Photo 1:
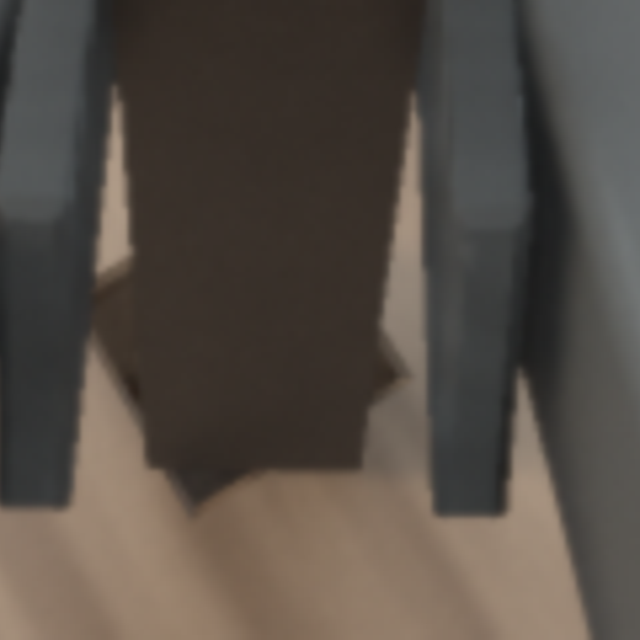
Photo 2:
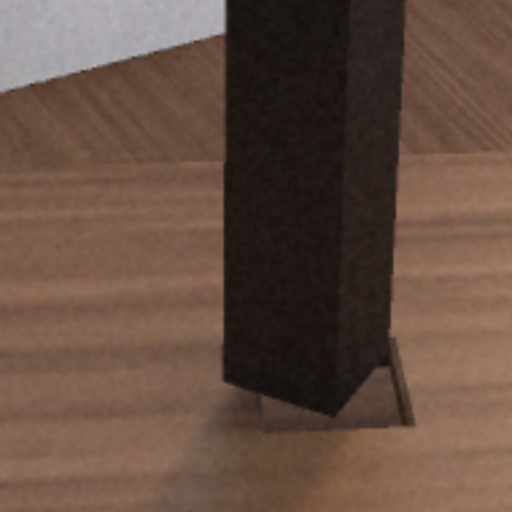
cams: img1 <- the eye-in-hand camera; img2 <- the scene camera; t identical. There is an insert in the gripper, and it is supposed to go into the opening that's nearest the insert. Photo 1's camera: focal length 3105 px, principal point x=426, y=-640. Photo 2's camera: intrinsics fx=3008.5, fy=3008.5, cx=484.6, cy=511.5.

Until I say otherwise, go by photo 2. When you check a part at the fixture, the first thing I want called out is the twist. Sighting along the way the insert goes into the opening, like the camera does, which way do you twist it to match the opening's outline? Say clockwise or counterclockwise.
counterclockwise
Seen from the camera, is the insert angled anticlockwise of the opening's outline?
No
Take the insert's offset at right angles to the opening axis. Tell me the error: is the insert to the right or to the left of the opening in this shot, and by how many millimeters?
To the left, 2.2 millimeters
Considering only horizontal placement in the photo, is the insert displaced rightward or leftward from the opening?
It's displaced leftward.
